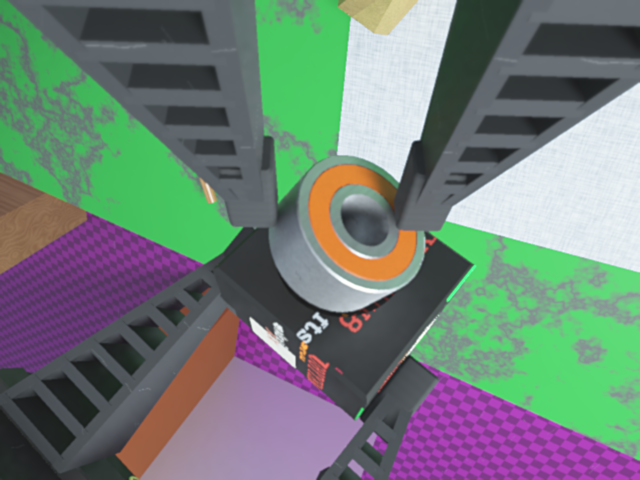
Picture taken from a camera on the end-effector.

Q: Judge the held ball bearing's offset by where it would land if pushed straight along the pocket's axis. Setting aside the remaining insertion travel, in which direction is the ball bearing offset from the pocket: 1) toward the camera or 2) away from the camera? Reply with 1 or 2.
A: 1
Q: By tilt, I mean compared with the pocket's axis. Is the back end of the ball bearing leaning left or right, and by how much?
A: Right, 26°
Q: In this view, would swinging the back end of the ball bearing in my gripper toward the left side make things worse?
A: No
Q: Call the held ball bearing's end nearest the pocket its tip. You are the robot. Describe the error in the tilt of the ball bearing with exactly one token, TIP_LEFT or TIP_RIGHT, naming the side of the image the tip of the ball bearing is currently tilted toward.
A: TIP_LEFT
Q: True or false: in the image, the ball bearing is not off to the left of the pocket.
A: False
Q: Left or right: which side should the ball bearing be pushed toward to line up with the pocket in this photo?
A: right
